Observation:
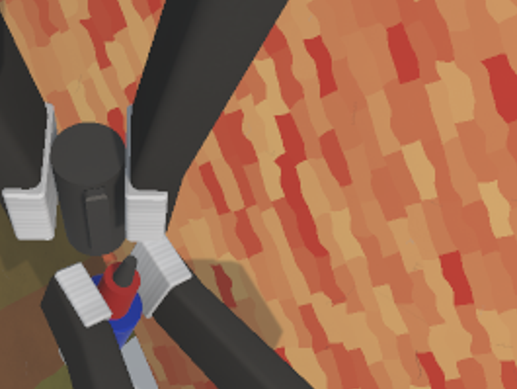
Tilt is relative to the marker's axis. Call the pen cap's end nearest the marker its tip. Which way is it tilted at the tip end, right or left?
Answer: right
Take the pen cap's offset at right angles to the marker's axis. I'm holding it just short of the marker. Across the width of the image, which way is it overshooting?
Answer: To the left.
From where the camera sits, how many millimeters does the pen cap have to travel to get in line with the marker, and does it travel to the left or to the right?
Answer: 10.3 mm, to the right
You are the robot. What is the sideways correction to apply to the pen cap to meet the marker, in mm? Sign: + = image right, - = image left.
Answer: +10.3 mm
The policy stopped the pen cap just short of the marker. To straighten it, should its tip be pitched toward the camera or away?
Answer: Its tip should be pitched toward the camera.
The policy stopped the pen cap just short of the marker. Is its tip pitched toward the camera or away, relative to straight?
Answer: Its tip is pitched away from the camera.
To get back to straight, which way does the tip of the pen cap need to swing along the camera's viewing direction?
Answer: Toward the camera
